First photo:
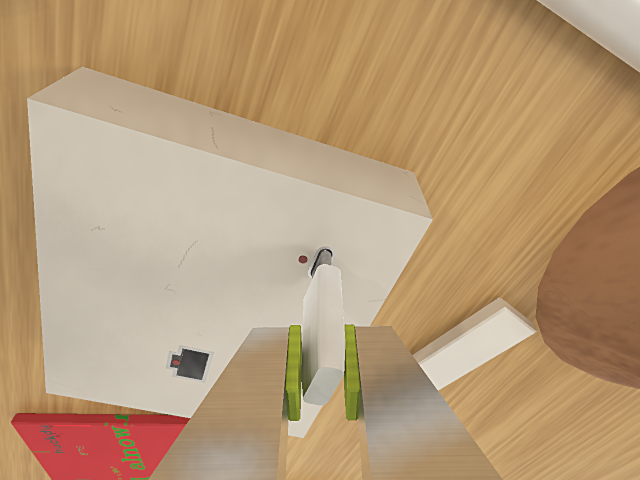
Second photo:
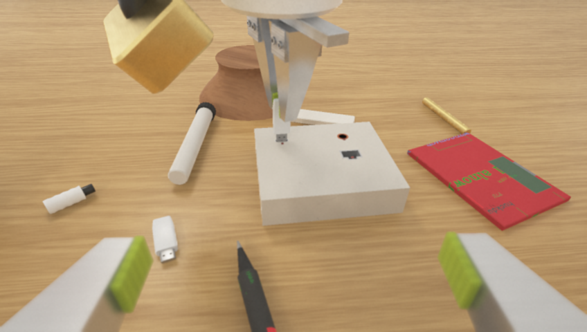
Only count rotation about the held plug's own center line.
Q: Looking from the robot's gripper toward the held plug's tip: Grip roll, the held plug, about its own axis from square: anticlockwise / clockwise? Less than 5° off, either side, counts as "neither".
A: Clockwise
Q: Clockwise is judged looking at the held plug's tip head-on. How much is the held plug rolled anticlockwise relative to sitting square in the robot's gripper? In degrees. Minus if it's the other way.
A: +19
